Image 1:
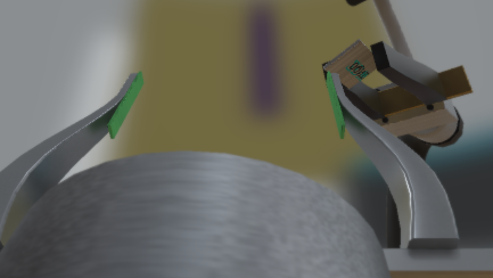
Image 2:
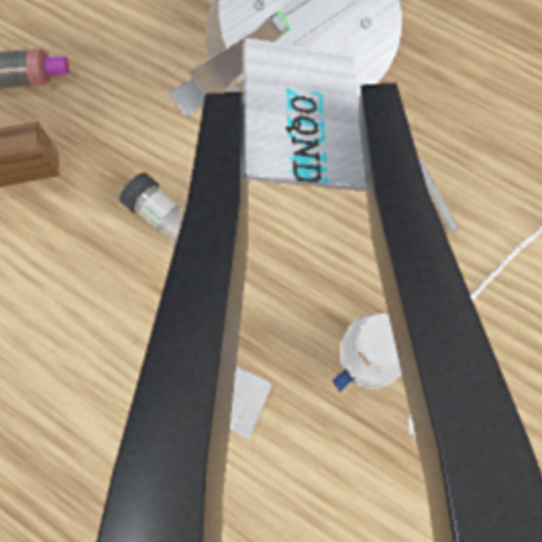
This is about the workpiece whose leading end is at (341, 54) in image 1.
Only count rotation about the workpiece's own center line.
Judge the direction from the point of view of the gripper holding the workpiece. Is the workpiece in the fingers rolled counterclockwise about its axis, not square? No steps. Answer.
No
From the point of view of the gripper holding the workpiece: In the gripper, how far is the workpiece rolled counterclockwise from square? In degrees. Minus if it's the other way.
-20
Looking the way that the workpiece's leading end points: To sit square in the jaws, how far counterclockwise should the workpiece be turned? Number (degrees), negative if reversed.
20
